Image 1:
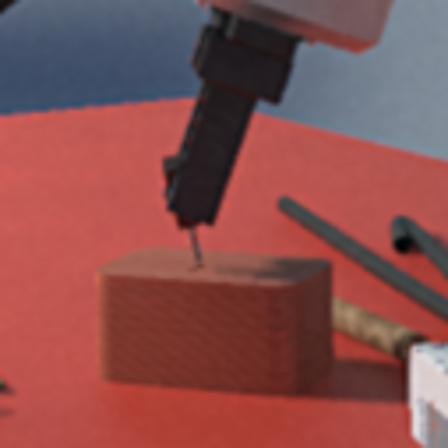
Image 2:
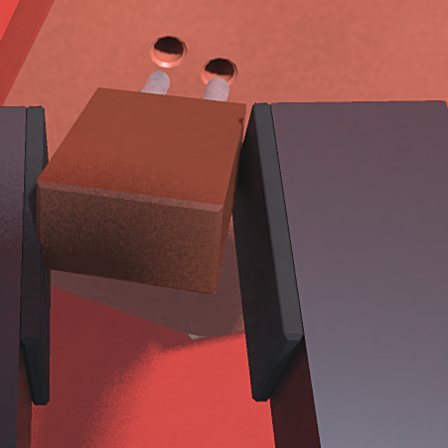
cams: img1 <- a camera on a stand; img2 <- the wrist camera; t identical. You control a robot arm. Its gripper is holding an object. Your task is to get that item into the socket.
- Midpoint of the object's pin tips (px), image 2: (188, 85)
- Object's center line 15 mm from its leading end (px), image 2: (158, 156)

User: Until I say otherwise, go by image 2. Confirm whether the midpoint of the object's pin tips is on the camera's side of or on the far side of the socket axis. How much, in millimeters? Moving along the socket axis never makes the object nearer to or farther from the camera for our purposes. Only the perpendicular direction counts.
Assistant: 0.2 mm to the far side

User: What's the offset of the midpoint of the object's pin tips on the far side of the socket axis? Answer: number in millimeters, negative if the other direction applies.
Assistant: 0.2
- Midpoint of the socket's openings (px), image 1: (197, 268)

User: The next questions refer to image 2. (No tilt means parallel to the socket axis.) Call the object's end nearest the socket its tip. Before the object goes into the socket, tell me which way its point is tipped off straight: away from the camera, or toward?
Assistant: Away
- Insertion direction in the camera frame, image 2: [0.05, -0.59, 0.81]
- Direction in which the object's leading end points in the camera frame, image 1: [0.24, 0.94, 0.22]
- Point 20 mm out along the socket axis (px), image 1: (195, 192)
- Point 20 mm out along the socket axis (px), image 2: (203, 213)

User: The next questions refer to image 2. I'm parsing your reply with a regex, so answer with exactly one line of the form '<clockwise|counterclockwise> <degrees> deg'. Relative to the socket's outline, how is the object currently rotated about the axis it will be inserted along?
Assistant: counterclockwise 25 deg

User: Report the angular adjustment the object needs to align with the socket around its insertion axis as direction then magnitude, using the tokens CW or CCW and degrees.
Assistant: CW 25
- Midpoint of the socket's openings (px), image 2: (193, 62)
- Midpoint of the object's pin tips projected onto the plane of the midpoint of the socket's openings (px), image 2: (187, 64)
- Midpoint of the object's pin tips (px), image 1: (198, 256)
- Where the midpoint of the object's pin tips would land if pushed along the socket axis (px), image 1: (198, 268)
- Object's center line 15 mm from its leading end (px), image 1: (184, 204)

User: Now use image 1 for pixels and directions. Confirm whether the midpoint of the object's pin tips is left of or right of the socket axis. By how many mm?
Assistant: 0.3 mm right

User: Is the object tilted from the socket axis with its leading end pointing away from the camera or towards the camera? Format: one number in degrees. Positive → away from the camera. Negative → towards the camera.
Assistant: 11

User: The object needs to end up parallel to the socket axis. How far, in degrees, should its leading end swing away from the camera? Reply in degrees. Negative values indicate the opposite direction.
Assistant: -11
